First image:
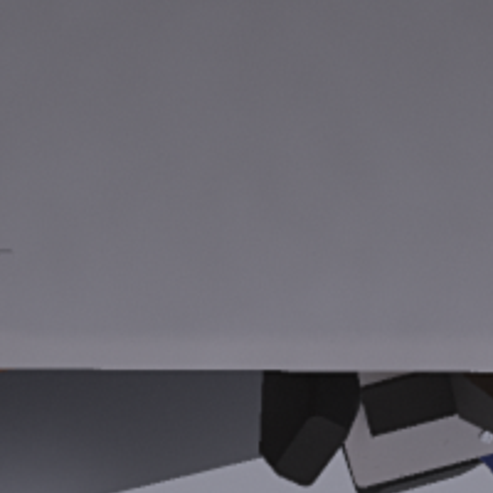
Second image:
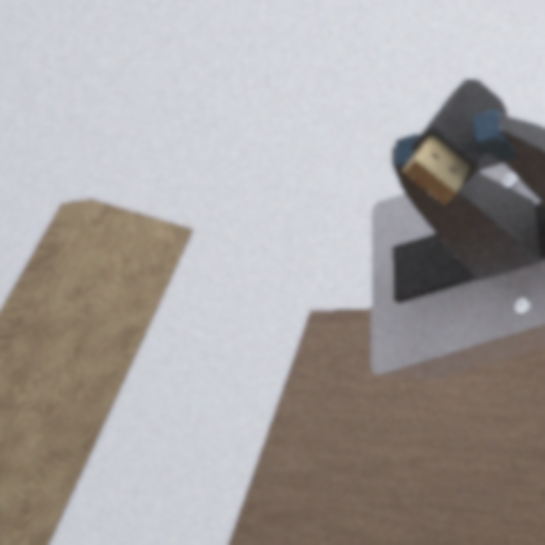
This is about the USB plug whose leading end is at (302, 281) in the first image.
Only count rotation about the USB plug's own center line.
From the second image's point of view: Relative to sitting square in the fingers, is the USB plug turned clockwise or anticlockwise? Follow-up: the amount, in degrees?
Anticlockwise, 29 degrees
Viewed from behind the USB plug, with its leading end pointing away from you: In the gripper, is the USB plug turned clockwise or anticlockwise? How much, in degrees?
Clockwise, 29 degrees
